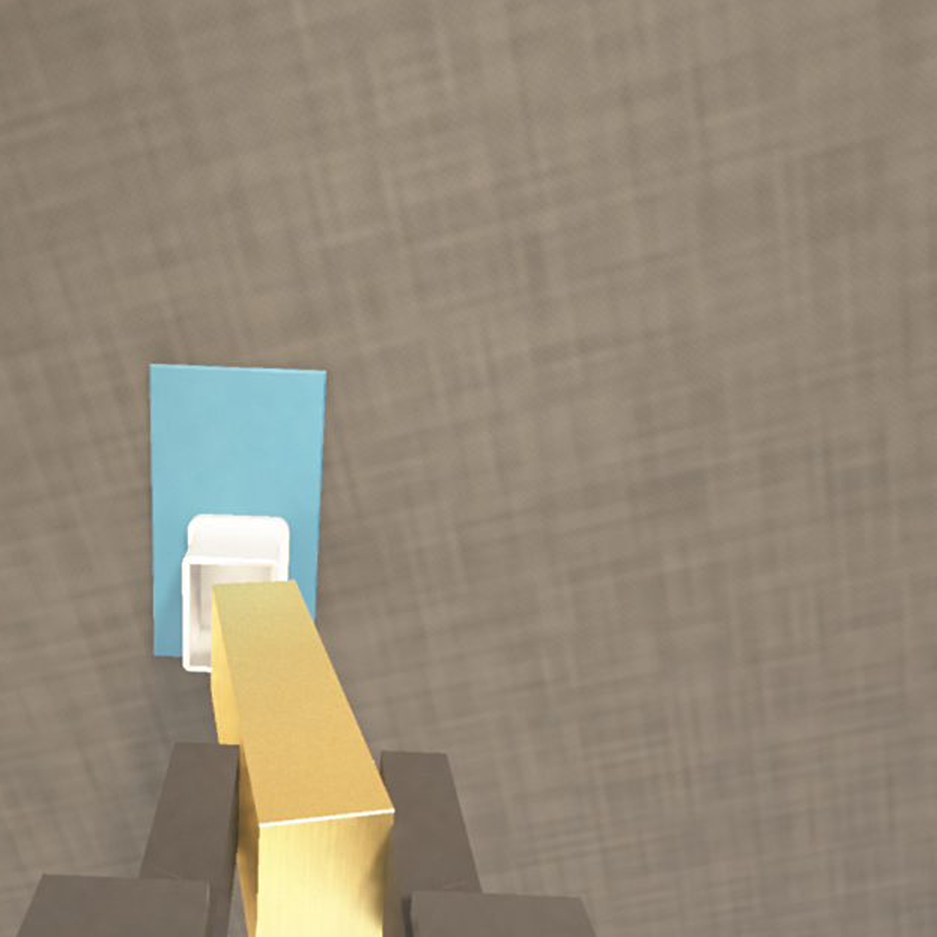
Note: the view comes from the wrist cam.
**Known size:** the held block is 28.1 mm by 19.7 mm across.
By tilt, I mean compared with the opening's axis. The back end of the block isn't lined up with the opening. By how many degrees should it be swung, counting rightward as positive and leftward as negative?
-12°
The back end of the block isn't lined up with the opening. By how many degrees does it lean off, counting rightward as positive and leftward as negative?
+12°
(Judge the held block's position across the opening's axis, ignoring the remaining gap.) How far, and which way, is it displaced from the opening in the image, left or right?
6.4 mm right
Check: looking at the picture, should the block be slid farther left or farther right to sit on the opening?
Farther left
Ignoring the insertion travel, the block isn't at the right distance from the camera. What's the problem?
It's too close to the camera.
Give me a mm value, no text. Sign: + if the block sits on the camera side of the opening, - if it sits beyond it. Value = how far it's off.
2.2
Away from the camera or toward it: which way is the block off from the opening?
toward
